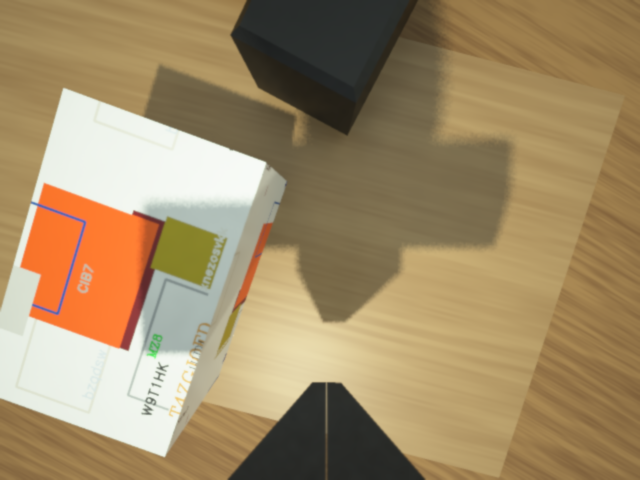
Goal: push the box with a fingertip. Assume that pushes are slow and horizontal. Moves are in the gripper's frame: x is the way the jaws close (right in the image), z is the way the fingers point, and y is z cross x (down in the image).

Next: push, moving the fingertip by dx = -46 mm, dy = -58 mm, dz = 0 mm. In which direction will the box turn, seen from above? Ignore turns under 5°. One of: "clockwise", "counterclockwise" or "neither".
counterclockwise

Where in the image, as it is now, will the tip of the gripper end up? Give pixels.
(206, 250)
